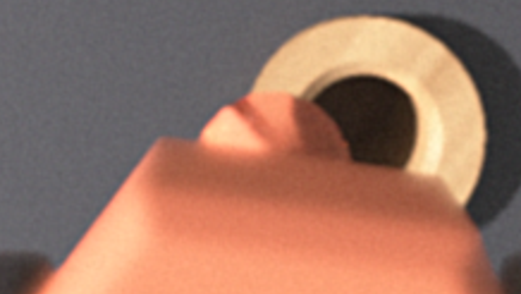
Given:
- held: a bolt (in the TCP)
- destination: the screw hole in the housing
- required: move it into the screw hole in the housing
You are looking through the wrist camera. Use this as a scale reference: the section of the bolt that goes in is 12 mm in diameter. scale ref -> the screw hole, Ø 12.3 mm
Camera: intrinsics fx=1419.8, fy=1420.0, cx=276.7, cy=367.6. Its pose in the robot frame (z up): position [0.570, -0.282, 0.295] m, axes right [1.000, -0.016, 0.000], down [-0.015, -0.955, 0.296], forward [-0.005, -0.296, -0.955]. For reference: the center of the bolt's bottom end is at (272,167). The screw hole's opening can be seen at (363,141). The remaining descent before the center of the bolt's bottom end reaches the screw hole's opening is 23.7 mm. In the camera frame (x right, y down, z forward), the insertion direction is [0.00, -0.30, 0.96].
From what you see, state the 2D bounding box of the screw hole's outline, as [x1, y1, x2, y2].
[298, 74, 429, 206]
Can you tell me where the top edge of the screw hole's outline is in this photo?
(365,74)
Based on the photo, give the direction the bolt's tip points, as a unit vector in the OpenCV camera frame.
[0.00, -0.30, 0.96]
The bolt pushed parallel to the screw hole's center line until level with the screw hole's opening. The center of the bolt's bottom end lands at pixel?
(273,126)
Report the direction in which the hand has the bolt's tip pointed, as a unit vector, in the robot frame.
[0.00, 0.00, -1.00]
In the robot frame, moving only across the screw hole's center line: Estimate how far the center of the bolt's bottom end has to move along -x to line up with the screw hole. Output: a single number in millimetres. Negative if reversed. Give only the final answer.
-8
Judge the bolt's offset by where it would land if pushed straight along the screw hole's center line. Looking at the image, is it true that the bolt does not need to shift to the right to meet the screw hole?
No
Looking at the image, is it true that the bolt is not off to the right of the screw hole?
Yes
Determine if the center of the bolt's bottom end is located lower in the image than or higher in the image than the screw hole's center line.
Higher
